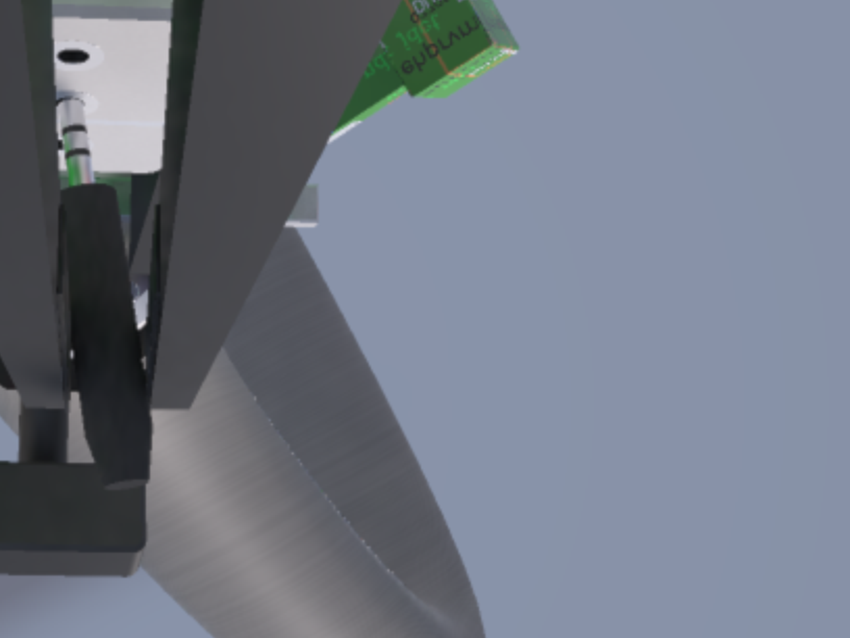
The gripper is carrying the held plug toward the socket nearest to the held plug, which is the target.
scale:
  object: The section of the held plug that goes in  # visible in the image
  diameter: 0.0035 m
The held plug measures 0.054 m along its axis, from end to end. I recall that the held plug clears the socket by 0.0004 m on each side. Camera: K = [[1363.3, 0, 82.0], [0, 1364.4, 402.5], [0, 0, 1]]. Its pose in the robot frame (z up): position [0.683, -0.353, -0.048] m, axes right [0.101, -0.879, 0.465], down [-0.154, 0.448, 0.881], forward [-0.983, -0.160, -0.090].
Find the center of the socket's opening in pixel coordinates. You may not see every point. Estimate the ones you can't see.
(69, 103)
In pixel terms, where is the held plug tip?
(69, 102)
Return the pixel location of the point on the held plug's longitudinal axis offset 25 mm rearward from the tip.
(95, 273)
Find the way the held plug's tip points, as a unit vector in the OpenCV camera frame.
[-0.14, -0.96, 0.24]
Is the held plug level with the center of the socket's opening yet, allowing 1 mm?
Yes
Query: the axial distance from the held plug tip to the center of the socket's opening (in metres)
0.0003
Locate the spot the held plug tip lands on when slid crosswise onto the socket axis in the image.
(69, 105)
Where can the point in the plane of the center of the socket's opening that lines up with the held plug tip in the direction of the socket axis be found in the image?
(69, 99)
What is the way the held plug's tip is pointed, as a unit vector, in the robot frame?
[-0.10, -0.35, -0.93]
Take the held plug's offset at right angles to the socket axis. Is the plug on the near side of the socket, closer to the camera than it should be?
Yes
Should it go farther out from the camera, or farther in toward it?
Farther out from the camera, 1.2 mm.
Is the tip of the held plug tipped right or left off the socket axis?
Left
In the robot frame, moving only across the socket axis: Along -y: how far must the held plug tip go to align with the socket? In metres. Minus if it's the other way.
0.0000
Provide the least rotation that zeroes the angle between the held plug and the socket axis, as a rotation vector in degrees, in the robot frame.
[-9, -1, 1]
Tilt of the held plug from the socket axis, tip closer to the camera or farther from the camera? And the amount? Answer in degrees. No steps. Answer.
1° farther
